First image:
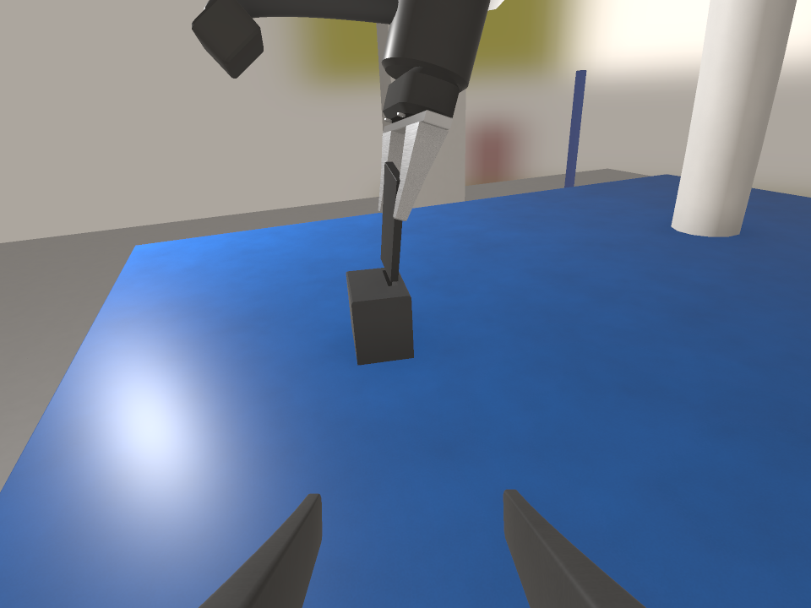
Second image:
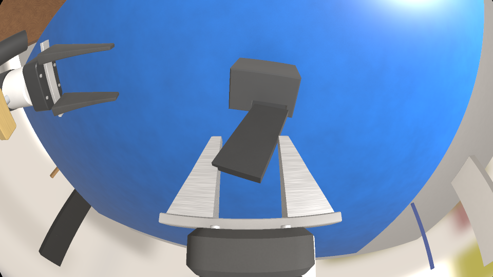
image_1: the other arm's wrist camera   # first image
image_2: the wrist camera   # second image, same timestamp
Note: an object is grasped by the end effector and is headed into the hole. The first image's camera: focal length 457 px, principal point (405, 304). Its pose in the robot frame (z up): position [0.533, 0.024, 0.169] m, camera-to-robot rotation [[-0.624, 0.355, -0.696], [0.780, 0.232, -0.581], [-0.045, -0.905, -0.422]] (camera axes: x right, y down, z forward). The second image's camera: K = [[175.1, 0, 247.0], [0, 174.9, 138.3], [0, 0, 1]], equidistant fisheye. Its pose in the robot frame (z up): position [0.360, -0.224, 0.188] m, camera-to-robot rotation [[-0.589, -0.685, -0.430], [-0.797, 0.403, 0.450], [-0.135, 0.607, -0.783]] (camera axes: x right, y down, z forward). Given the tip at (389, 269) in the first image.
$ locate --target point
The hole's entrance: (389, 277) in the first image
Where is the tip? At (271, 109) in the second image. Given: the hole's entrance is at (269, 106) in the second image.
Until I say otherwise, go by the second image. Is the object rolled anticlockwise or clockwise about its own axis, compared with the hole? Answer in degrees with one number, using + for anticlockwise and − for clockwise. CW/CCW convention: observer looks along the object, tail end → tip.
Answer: +6
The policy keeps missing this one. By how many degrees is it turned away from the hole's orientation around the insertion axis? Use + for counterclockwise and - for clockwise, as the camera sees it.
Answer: 6°
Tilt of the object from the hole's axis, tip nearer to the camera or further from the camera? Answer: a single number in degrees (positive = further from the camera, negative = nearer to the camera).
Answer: -3
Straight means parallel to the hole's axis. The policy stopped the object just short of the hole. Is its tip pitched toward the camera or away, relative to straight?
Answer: Its tip is pitched toward the camera.
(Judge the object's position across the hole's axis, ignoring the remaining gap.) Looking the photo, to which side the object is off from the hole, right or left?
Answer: Right
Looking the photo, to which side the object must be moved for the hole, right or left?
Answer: Left
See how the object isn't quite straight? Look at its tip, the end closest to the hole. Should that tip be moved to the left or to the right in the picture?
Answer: Left
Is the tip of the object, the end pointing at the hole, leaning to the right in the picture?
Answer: Yes
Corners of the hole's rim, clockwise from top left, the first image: (382, 270), (391, 269), (398, 285), (388, 286)
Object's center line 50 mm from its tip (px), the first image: (392, 206)
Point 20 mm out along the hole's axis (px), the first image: (388, 251)
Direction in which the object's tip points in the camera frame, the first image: [-0.07, 0.79, 0.61]
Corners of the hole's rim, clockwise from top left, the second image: (251, 100), (287, 105), (285, 112), (251, 106)
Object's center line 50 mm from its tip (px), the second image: (250, 146)
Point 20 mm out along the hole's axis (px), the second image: (268, 117)
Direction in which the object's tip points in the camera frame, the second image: [0.37, -0.61, 0.70]
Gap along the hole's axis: 5.2 mm
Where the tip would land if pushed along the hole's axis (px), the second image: (271, 106)
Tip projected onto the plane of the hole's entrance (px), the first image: (389, 276)
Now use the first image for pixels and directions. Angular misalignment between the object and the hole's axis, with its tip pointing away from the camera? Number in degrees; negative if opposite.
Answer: +13
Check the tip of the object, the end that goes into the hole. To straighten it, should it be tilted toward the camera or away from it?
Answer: Toward the camera
